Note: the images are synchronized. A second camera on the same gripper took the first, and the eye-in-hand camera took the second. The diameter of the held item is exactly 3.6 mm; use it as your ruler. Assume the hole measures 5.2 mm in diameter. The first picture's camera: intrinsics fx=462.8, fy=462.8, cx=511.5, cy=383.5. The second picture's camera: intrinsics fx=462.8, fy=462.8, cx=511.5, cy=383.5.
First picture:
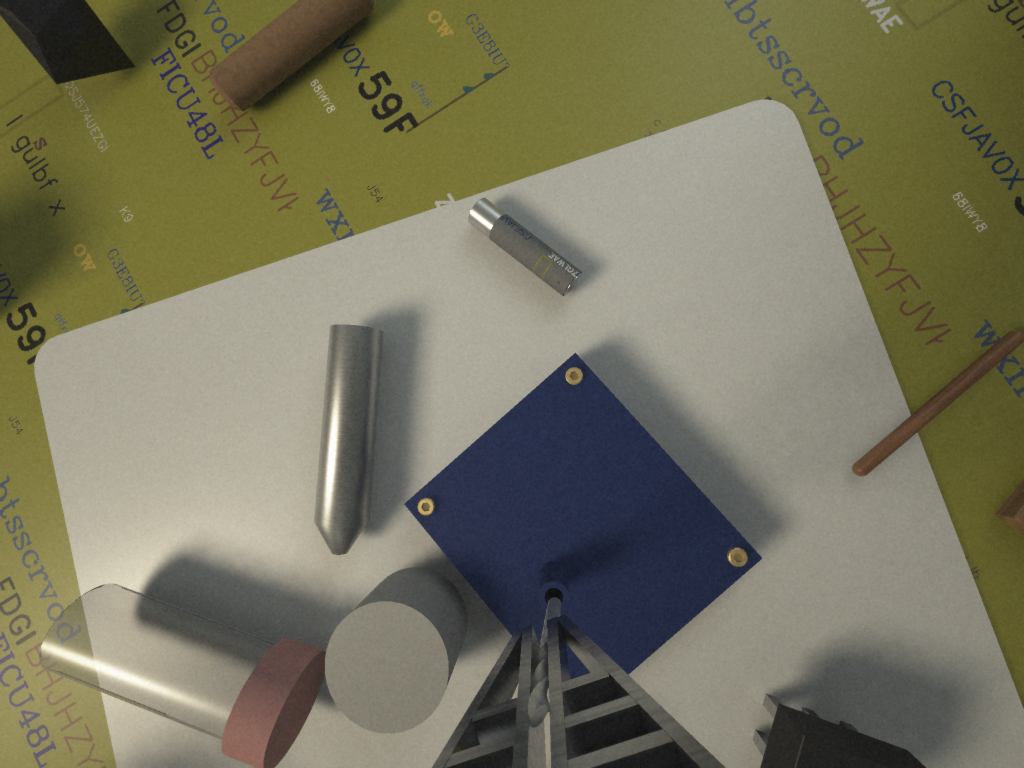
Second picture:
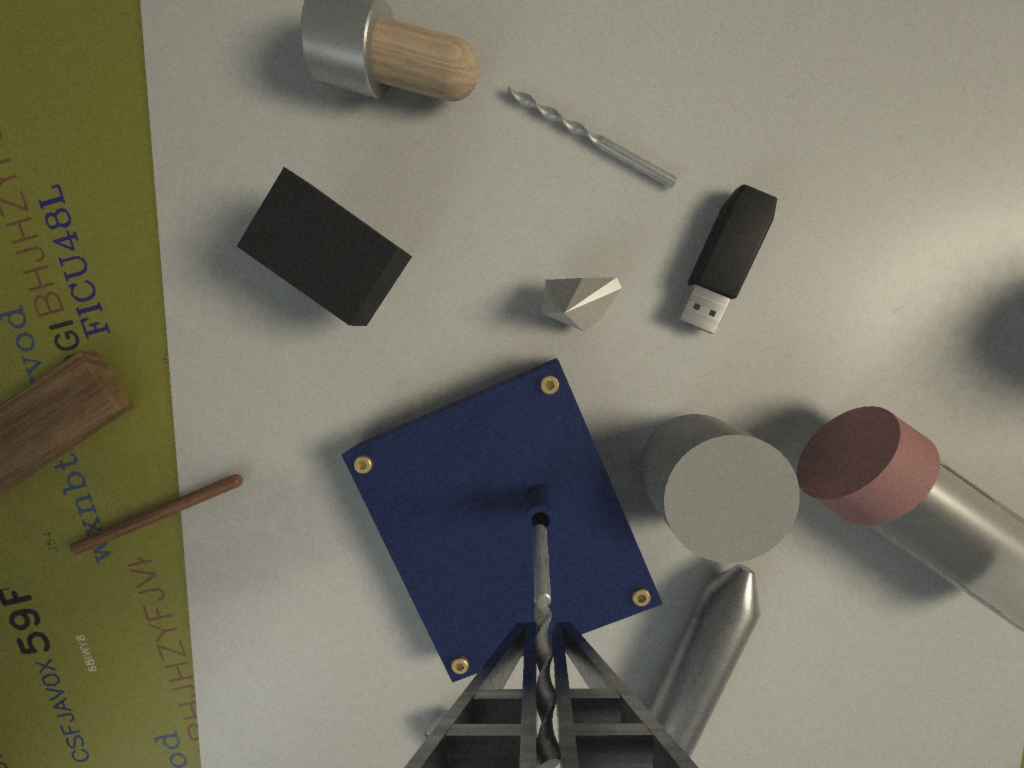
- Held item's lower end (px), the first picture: [554, 604]
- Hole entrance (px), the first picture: [553, 597]
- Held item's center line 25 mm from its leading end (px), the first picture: [550, 635]
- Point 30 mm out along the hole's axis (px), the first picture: [555, 652]
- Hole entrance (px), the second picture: [540, 521]
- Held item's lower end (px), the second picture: [539, 529]
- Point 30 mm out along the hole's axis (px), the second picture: [542, 580]
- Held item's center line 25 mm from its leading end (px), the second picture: [542, 595]
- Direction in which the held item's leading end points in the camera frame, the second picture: [0.04, -0.26, 0.97]
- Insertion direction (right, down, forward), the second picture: [0.04, -0.12, 0.99]
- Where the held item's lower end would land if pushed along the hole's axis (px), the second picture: [539, 521]
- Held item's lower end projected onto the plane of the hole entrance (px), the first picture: [554, 596]

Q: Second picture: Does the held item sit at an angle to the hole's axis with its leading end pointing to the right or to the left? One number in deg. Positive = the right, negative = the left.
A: 0

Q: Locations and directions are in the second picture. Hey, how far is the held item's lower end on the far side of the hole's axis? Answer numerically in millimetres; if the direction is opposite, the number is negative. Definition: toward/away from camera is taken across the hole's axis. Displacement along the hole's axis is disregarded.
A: +0.1

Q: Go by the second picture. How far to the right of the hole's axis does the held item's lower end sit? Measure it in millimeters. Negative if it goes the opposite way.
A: -0.2

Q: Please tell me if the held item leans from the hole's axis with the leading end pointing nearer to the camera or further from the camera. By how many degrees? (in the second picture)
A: 8 degrees nearer
